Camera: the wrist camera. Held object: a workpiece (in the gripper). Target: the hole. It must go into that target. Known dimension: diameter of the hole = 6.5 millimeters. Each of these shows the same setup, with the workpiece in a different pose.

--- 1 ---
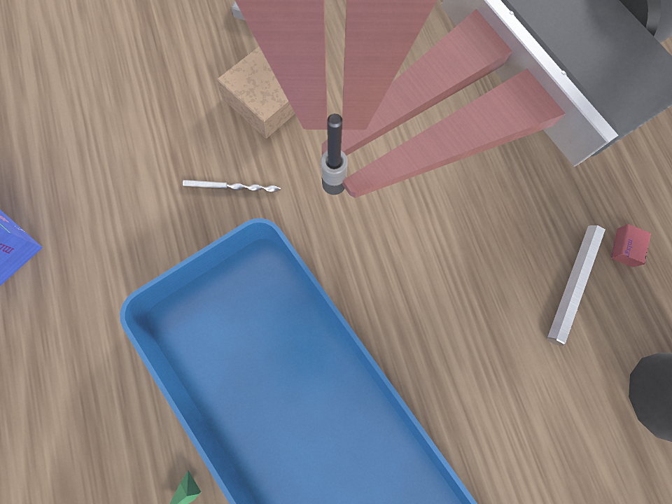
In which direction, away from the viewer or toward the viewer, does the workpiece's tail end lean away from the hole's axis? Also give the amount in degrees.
0.2° away
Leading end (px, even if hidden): (334, 161)
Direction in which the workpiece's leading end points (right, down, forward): [-0.01, 0.22, 0.97]

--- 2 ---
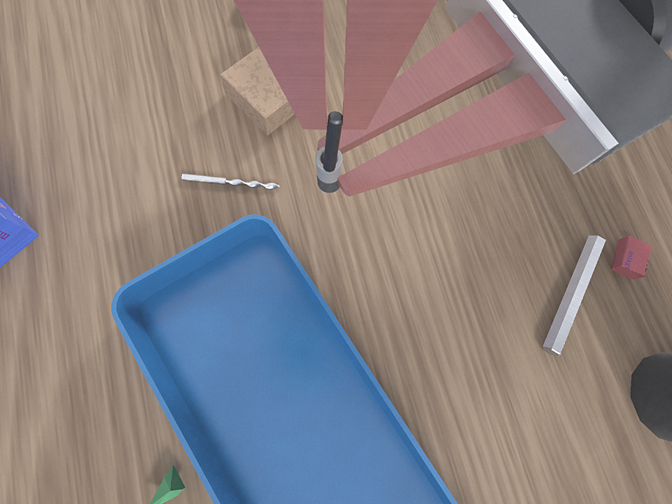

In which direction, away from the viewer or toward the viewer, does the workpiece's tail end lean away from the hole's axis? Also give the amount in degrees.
6.9° away
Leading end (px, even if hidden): (329, 167)
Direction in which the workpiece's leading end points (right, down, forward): [-0.09, 0.34, 0.94]

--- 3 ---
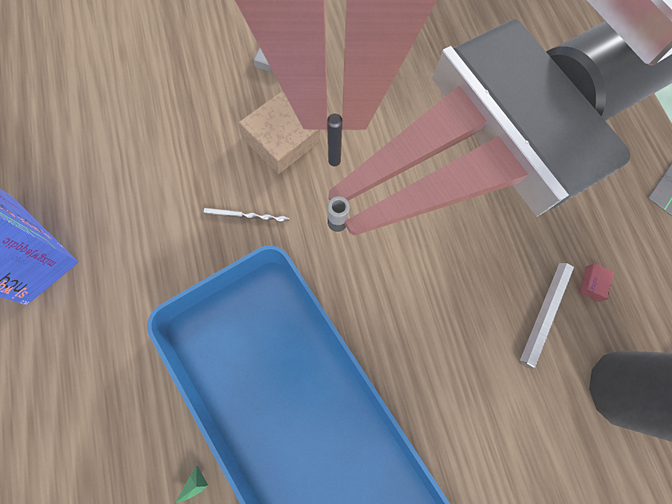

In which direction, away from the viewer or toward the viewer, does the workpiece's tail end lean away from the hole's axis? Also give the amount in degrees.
2.5° toward
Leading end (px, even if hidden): (334, 161)
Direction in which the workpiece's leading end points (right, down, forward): [-0.01, 0.23, 0.97]

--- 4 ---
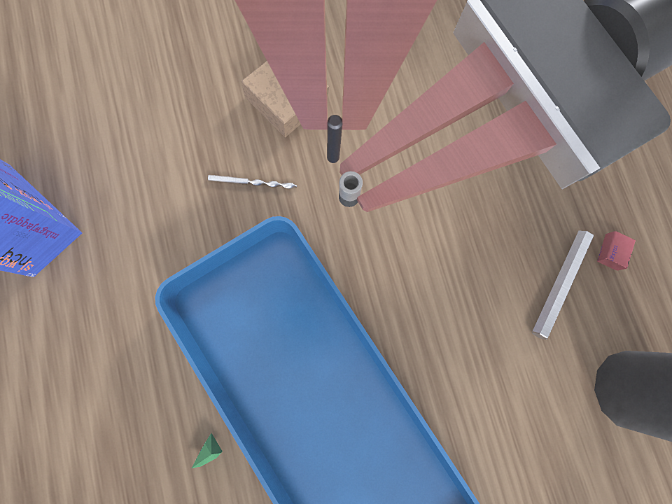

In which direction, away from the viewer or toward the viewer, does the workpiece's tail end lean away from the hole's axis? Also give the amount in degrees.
0.5° away
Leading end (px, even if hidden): (333, 157)
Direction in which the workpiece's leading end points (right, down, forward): [-0.03, 0.16, 0.99]

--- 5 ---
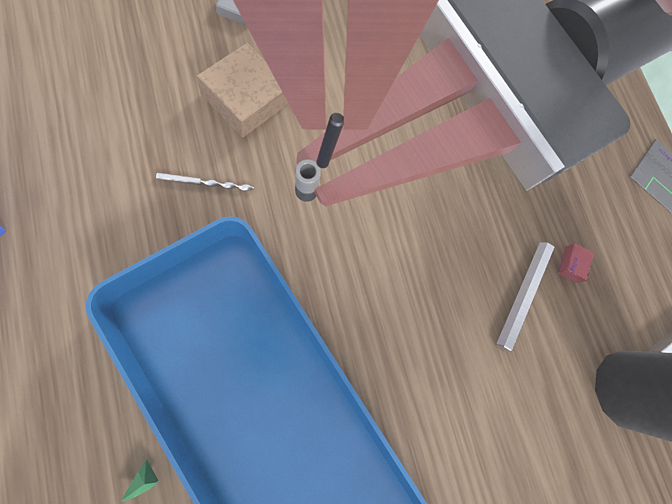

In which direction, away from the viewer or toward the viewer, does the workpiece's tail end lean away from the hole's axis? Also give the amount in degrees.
4.2° away
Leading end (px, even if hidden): (322, 163)
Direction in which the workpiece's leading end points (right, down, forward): [-0.19, 0.27, 0.94]

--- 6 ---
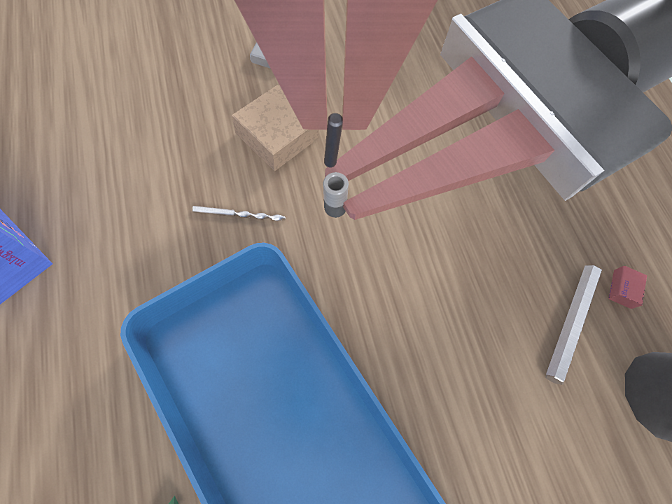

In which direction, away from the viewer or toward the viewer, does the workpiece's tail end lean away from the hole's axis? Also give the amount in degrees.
4.7° toward
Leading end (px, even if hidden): (330, 162)
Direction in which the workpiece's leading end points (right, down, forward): [-0.07, 0.25, 0.97]

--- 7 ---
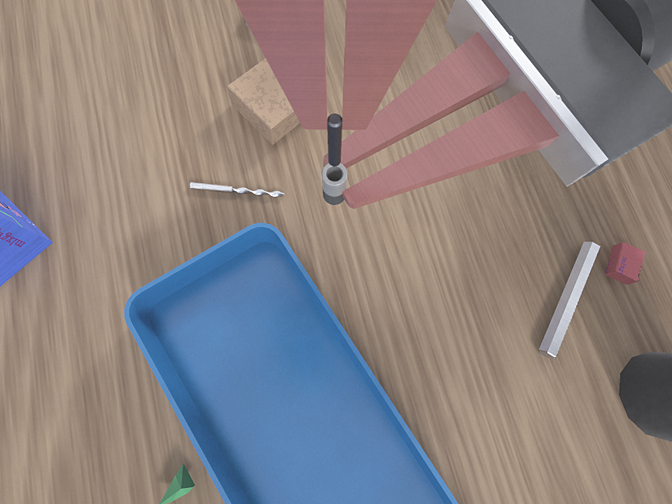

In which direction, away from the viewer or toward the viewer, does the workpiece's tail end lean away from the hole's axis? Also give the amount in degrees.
0.0°
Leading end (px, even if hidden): (334, 161)
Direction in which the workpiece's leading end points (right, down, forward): [-0.01, 0.23, 0.97]
